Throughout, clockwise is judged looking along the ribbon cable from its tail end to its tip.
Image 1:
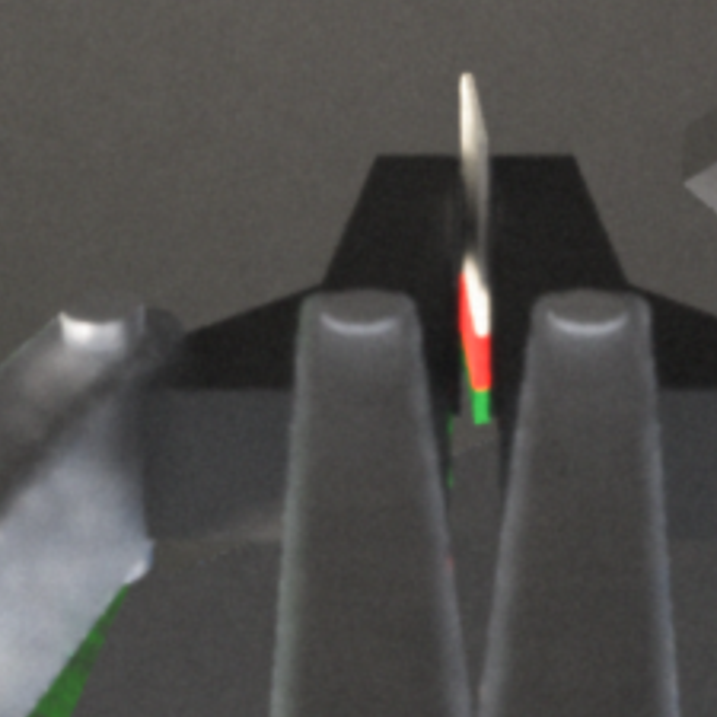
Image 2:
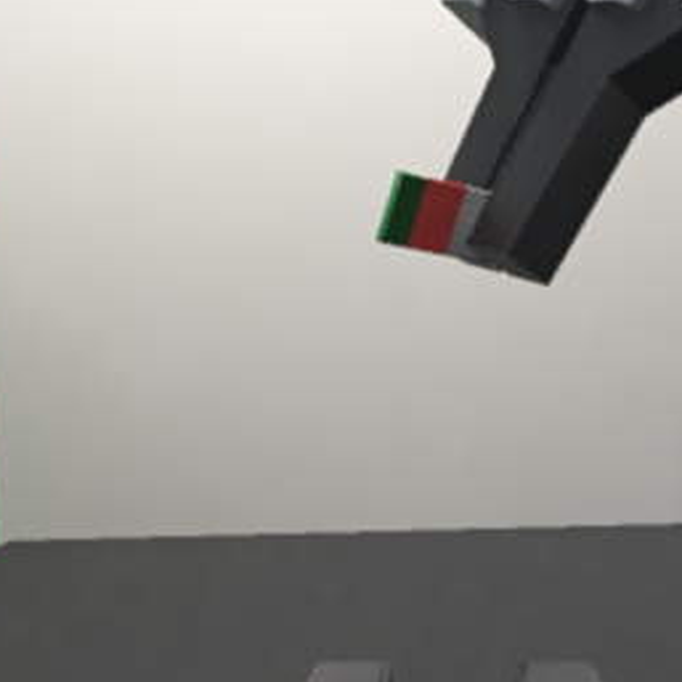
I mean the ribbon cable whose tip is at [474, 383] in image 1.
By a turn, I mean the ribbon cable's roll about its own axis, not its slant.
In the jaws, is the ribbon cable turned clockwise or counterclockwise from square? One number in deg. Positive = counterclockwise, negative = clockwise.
8
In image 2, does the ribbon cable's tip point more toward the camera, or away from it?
toward
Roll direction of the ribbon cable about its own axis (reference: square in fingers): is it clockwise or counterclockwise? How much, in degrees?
counterclockwise, 8°
